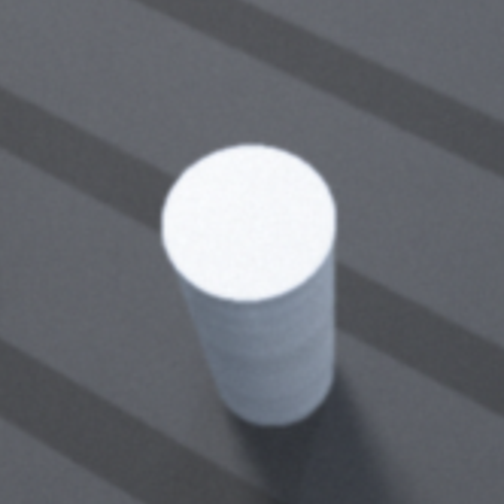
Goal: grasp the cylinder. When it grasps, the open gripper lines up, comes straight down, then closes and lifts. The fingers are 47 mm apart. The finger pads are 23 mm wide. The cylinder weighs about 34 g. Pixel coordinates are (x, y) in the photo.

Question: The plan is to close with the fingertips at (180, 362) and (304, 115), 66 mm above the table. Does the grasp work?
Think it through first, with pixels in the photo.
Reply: Way in: clear.
The fingers overlap it by 5 mm from their tips.
Width at the pads: 25 mm
Once gripped, the pads press on it head-on.
Weight: about 34 g
Center of mass: (263, 307), 1 mm horizontally from the middle of where it's gripped
The pads can hold that.
Answer: Yes
